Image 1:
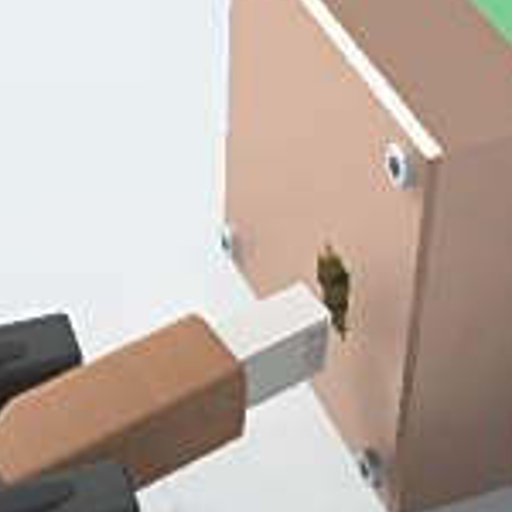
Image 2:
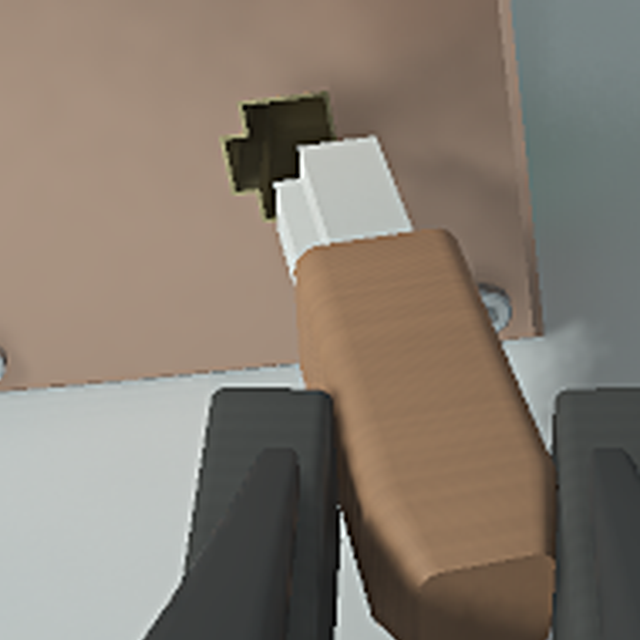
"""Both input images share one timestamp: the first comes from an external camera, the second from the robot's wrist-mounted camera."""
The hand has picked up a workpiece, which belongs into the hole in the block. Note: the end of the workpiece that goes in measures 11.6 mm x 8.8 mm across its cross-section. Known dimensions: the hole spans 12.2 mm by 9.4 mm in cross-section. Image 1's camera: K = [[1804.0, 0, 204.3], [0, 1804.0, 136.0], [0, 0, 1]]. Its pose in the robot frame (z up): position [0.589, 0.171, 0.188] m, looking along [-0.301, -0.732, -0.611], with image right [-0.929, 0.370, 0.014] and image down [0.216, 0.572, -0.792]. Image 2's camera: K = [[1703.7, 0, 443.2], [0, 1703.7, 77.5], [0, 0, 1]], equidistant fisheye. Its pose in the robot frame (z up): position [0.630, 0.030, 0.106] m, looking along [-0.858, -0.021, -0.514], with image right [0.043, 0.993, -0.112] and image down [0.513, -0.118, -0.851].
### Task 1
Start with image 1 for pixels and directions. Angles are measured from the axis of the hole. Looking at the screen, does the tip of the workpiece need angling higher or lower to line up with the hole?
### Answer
Lower

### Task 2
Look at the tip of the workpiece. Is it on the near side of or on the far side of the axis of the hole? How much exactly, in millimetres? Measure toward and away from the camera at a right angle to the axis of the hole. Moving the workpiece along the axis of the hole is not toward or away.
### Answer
1.8 mm to the near side

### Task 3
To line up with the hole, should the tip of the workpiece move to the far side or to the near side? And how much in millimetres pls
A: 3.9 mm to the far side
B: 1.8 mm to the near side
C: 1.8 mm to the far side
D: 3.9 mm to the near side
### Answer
C

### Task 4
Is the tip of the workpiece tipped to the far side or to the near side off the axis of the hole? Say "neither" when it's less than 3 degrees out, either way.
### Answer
far side

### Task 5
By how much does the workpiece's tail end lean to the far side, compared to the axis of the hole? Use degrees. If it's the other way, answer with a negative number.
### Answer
-6

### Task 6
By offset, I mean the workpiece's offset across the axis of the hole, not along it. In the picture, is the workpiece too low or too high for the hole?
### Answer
It's too low in the picture.

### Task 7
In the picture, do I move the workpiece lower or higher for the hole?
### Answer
Move it higher in the picture.

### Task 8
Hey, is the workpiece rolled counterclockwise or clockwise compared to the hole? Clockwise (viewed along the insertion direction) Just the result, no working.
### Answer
clockwise

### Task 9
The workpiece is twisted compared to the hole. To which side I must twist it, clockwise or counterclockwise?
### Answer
Counterclockwise
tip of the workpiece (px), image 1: x=314, y=326
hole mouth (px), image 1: x=336, y=292
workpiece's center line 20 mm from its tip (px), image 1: x=187, y=390
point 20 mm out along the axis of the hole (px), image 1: x=197, y=329
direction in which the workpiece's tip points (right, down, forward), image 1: [0.83, -0.36, 0.41]
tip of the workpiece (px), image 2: x=338, y=195
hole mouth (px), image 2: x=294, y=158
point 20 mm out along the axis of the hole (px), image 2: x=286, y=298
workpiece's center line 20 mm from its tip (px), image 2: x=390, y=344
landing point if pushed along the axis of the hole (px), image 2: x=339, y=164
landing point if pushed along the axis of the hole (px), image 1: x=348, y=316

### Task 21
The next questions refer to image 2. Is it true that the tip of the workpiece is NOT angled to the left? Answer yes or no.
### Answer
no

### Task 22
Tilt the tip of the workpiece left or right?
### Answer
Right
